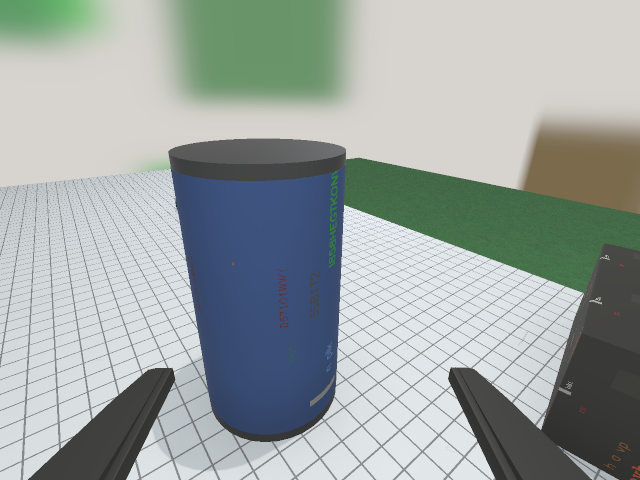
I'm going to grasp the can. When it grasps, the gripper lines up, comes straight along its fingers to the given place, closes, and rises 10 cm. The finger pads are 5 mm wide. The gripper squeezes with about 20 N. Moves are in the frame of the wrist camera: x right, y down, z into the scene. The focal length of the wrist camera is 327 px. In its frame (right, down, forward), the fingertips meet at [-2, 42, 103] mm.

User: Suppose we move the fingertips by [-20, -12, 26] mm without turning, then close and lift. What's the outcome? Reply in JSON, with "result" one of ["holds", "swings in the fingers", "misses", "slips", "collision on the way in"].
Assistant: {"result": "slips"}
